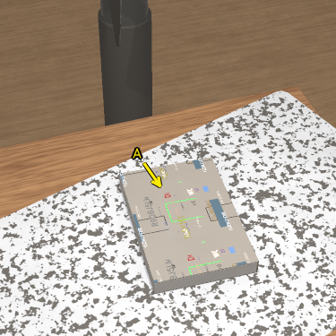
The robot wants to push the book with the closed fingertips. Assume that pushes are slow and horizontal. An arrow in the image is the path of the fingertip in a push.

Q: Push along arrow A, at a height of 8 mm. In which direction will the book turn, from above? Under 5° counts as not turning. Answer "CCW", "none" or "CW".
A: none
